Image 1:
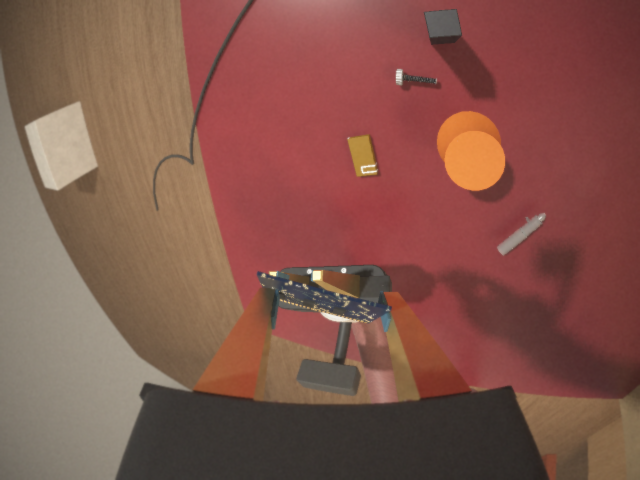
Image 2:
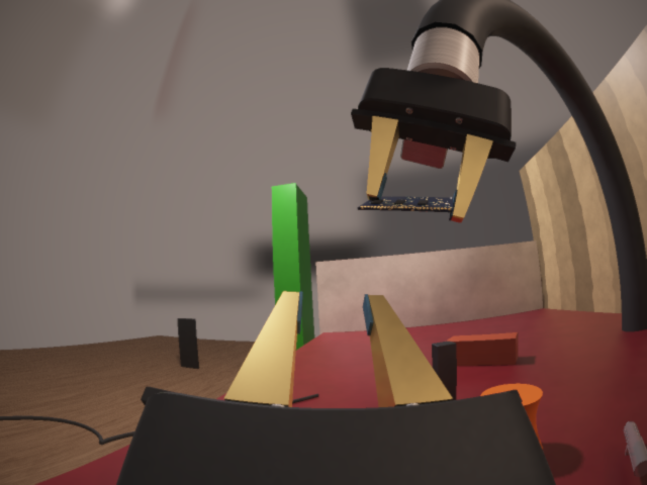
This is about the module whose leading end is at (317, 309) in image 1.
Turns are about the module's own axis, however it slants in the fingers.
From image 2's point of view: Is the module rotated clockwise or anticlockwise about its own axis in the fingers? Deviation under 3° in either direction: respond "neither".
anticlockwise
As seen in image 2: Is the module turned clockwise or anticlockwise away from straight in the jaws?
anticlockwise
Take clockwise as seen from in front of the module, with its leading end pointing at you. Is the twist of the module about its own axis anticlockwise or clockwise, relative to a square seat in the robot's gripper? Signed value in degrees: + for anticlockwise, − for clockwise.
13
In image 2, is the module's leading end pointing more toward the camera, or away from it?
toward
